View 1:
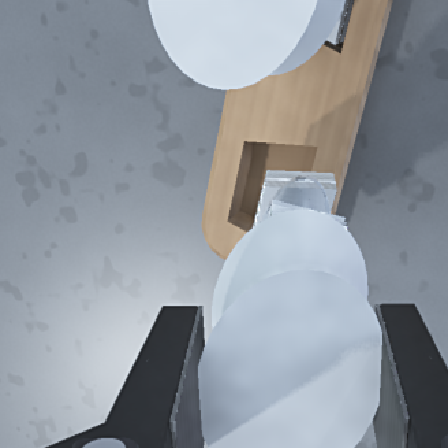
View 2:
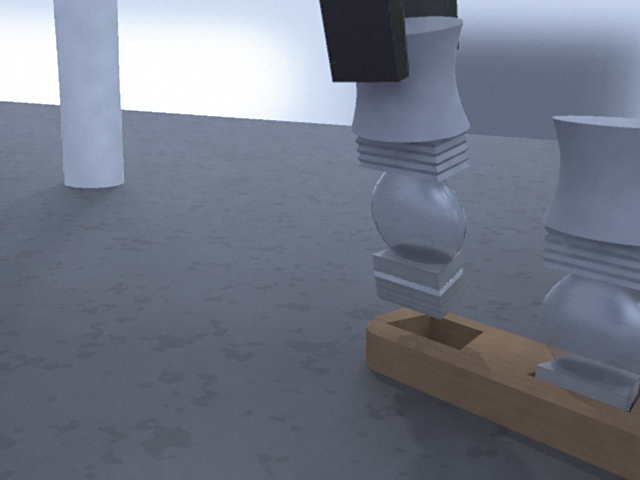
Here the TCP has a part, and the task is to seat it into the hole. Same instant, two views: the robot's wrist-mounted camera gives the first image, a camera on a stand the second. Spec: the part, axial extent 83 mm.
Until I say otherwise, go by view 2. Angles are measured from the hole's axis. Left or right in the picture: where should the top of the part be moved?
Right
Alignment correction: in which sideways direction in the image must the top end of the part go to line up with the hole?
Right
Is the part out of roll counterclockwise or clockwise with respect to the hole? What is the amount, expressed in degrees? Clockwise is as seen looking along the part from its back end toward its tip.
Clockwise, 1 degree
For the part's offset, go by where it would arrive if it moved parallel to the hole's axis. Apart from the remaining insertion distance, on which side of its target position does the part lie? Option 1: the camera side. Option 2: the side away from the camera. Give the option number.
1
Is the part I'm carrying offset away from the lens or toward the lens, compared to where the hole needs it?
It's offset toward the lens.
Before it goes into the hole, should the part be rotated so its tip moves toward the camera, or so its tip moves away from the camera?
It should be rotated so its tip moves toward the camera.
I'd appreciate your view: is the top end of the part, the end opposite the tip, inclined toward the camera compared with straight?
Yes
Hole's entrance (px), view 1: [269, 192]
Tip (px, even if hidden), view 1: [288, 214]
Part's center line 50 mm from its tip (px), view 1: [289, 295]
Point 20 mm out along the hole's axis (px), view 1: [249, 210]
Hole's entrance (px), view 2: [439, 329]
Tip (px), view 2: [424, 298]
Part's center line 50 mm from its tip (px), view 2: [410, 145]
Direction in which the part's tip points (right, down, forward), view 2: [0.14, 0.91, 0.39]
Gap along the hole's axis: 11.9 mm
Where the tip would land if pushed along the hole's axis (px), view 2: [422, 334]
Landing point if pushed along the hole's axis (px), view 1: [298, 203]
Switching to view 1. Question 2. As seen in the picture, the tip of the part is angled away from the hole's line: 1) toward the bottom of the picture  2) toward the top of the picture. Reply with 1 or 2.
2
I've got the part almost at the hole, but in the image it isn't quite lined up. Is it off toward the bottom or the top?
bottom
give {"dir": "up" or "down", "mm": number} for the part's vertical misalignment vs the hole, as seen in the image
{"dir": "down", "mm": 2.5}
